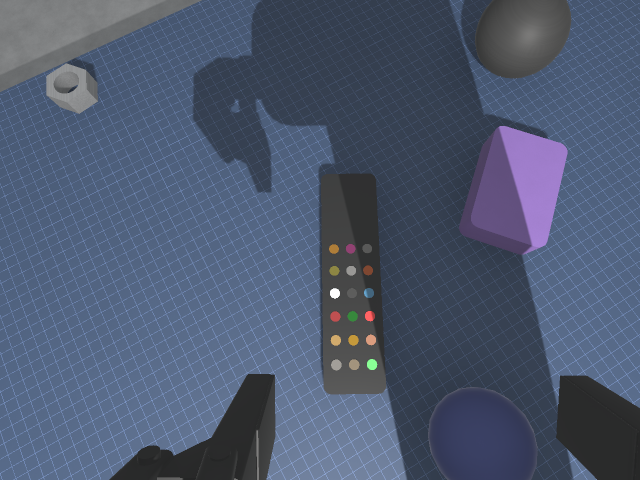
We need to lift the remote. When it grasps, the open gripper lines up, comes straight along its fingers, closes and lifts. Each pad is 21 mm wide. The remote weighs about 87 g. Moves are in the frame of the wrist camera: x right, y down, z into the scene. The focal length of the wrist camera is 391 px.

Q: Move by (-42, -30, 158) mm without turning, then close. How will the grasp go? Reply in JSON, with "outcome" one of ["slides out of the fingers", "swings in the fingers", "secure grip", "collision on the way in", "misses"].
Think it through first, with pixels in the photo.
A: Open fingertips: (242, 273) and (368, 273)
Their height above the table: 10 mm
Way in: a finger hits the remote at (381, 291).
Answer: {"outcome": "collision on the way in"}
